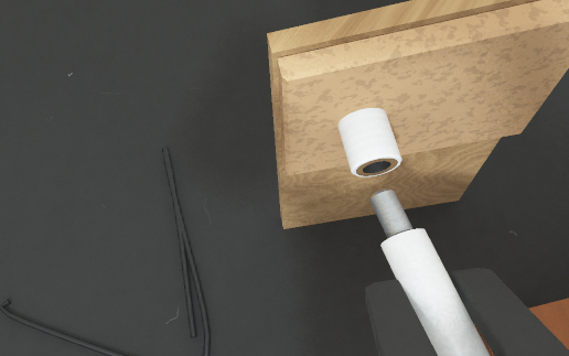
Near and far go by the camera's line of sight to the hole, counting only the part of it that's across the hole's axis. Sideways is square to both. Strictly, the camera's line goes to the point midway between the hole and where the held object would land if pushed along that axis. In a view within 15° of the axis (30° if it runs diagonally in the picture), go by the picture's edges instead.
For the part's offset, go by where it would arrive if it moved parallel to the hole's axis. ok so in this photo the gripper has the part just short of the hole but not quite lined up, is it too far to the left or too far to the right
too far to the left

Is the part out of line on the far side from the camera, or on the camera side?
On the far side from the camera, 4.5 mm.

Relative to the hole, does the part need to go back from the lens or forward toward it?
Forward toward the lens, 4.5 mm.

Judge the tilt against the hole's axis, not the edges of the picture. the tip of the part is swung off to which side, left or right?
left
